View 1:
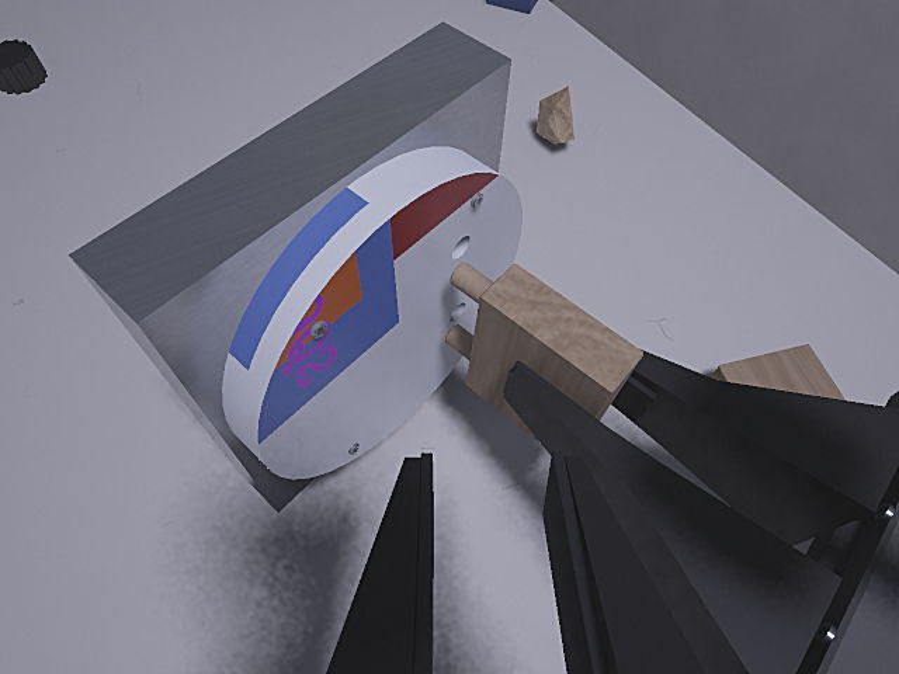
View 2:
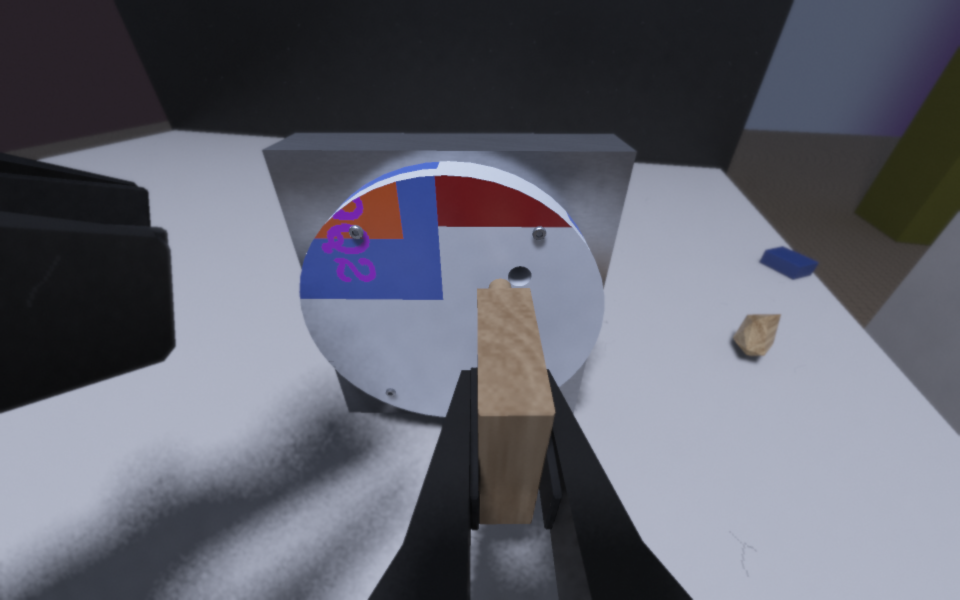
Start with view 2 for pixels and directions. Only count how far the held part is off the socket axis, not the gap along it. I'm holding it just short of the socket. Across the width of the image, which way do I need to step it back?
To the right.
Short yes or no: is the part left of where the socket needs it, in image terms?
Yes
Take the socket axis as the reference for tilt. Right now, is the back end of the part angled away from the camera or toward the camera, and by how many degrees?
Away from the camera, 2 degrees
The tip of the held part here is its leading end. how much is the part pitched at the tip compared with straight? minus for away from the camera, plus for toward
+2°
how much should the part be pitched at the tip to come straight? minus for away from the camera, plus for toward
-2°
